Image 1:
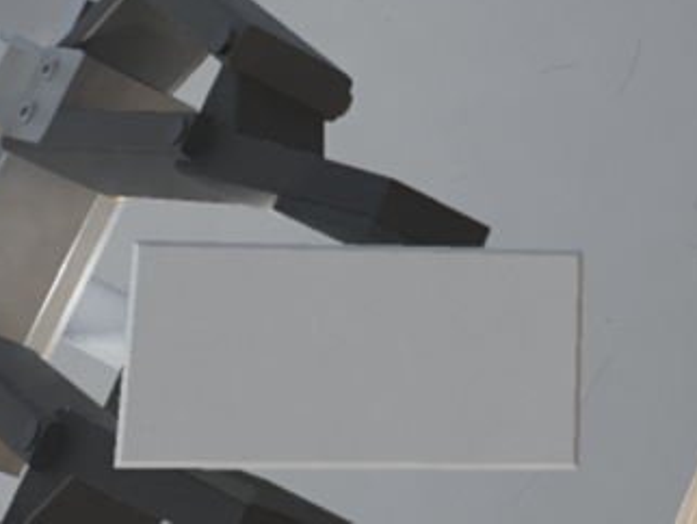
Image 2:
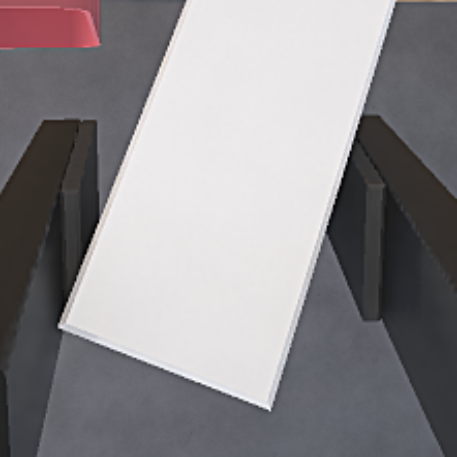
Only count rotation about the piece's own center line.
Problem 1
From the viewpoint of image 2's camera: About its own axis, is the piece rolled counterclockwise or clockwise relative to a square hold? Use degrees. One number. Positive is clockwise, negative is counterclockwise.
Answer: 21

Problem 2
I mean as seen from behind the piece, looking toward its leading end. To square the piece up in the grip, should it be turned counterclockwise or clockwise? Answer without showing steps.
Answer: Counterclockwise

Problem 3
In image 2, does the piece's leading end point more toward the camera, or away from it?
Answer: Away

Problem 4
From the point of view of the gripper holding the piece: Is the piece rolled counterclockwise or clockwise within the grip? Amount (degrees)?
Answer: 21 degrees clockwise
